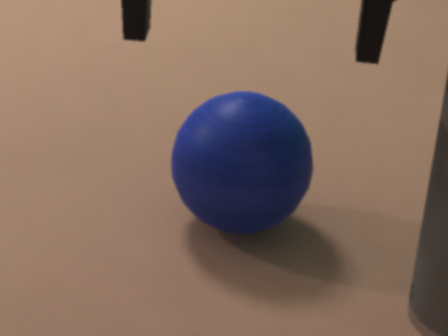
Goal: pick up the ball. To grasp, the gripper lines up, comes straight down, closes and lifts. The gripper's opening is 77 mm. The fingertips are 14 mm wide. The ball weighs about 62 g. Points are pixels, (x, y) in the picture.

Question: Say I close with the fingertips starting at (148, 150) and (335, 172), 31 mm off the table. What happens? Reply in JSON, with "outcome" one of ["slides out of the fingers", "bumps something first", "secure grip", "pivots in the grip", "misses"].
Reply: {"outcome": "secure grip"}
